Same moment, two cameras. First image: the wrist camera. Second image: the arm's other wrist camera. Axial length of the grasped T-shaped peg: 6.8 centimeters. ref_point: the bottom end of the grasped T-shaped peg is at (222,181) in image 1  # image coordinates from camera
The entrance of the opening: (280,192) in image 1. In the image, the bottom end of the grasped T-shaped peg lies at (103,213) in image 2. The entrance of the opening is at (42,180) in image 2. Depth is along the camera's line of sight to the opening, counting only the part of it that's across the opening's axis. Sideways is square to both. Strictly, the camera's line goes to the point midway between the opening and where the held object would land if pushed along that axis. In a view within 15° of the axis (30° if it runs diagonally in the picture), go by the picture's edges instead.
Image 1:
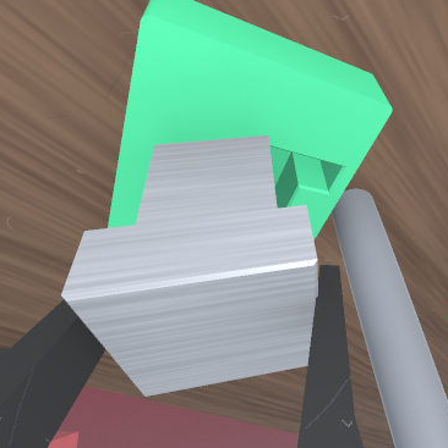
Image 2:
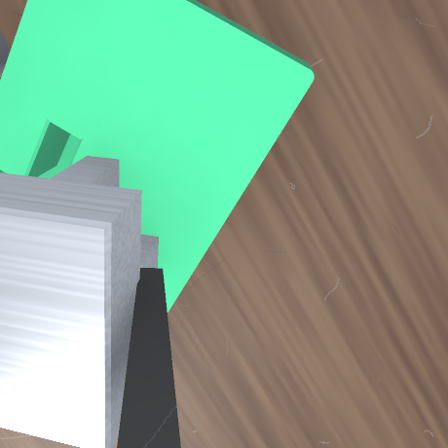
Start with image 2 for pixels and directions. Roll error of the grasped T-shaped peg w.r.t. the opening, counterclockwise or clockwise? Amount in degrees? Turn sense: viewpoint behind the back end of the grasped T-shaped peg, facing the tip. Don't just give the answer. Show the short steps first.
Across its tip, its midline runs from (50,206) to (159,221)
Matched to the opening, that would run from (53,184) to (153,243)
So it's rolled about 25° counterclockwise
Answer: 25° counterclockwise

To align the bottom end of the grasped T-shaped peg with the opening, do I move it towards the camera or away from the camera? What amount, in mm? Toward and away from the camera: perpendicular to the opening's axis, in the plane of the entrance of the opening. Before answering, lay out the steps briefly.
Image 2: tip at (103,213), opening at (42,180)
Image 1: tip at (222,181), opening at (280,192)
Let g be the gap along the axis, d the offset away from image 2's camera, and s the offset downward in image 2
s ≈ 21.4 mm
In image 2 it looks -10.9 mm out along the axis: 0.55 g + 0.83 d - 0.09 s = -10.9
In image 1 it looks -7.1 mm out along the axis: 0.66 g - 0.48 d - 0.58 s = -7.1
Solving: g = 0.1 mm, d = -10.9 mm
Answer: 10.9 mm away

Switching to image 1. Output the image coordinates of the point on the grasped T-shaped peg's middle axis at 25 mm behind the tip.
(221,227)

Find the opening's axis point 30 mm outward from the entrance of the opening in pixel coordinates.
(288,245)

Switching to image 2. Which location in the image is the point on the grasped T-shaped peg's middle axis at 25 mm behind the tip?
(72,243)

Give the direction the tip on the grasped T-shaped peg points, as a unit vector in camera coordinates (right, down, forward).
[0.24, -0.32, 0.92]

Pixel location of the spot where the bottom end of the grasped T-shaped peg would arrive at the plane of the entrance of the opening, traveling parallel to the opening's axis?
(103,213)

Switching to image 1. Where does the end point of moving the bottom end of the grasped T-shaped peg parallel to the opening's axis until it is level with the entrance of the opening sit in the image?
(222,181)

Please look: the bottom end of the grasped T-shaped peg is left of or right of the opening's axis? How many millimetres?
22.8 mm left

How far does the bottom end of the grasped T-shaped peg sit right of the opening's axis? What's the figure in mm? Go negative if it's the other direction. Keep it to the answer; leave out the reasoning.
-22.8
